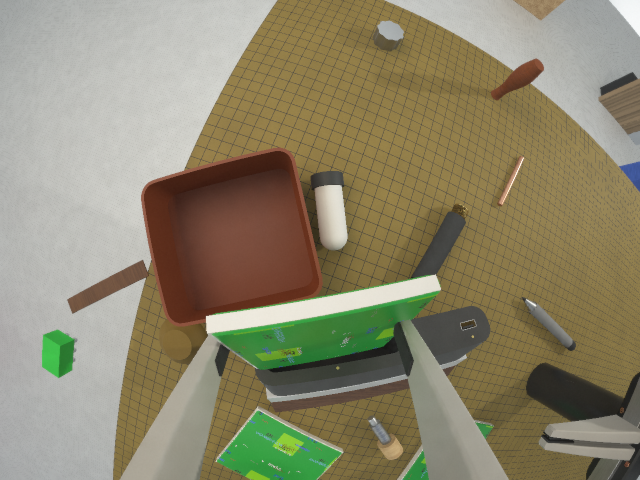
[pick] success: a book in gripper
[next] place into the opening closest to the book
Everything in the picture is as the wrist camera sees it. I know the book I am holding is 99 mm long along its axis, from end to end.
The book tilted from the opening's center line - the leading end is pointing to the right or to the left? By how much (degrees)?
1° left
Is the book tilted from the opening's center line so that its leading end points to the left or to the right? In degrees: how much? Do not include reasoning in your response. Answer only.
1° left
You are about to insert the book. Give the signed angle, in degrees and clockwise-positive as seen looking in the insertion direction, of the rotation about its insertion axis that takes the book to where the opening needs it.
+2°
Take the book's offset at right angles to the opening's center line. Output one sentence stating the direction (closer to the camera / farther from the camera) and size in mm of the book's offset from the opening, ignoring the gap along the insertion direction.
The book is 2 mm closer to the camera.
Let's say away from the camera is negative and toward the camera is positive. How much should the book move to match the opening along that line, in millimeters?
-2 mm
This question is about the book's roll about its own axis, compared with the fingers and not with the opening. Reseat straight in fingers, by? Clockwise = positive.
+11°
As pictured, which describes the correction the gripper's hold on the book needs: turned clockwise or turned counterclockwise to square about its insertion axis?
It needs to be turned clockwise.
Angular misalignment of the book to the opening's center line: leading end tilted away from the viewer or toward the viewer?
away
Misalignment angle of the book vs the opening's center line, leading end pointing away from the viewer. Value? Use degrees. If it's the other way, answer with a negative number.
6
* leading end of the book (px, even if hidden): [321, 353]
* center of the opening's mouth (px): [334, 353]
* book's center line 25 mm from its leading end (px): [322, 346]
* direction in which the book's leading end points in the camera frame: [0.00, 0.50, 0.87]
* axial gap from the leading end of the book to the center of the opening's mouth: 1 mm
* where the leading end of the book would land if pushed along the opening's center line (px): [321, 354]
